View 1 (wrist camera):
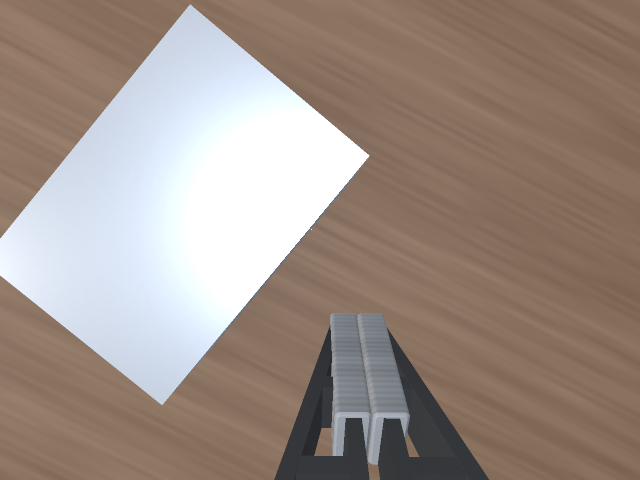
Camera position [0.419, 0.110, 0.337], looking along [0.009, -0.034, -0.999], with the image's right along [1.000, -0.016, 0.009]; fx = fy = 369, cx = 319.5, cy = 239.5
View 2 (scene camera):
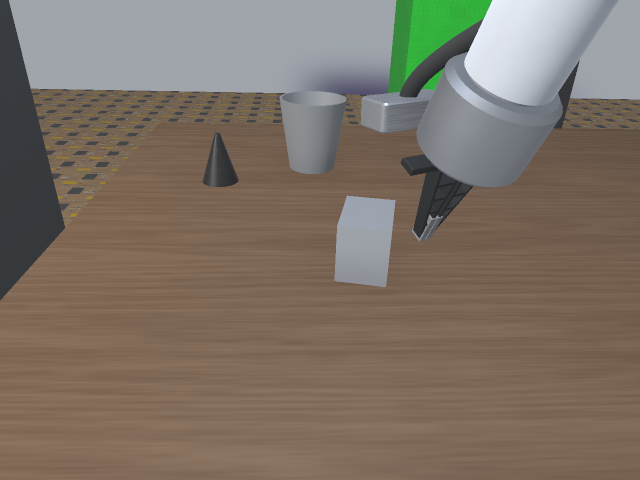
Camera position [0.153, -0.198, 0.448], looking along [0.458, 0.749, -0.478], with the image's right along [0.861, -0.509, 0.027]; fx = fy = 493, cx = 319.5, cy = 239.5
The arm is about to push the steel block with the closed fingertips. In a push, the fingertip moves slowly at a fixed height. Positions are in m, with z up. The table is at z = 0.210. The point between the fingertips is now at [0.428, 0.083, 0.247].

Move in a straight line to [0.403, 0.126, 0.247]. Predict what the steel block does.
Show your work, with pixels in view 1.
The push goes from [355, 334] to [250, 161].
In view 1, it goes mostly up.
The center of mass is at [214, 213]. Projected to the push's height, it's at [202, 211].
The push's line passes right of the center of mass.
Pushing up, right of the center of mass, turns it counterclockwise.
Answer: It slides, and turns counterclockwise by about 35° (seen from above).
